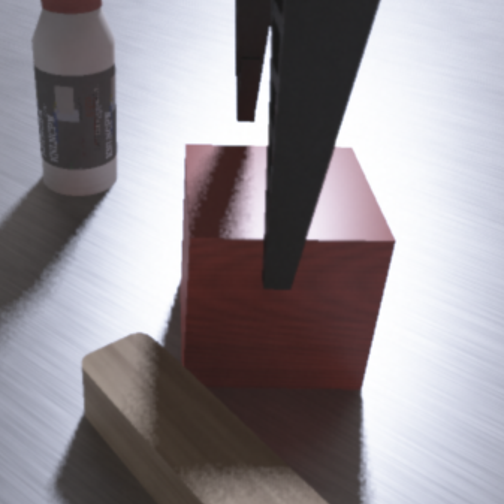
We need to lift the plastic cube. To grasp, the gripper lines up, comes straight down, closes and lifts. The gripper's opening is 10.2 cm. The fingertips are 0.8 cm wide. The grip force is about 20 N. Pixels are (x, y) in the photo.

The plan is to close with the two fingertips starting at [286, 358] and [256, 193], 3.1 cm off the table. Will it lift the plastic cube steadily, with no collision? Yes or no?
Yes
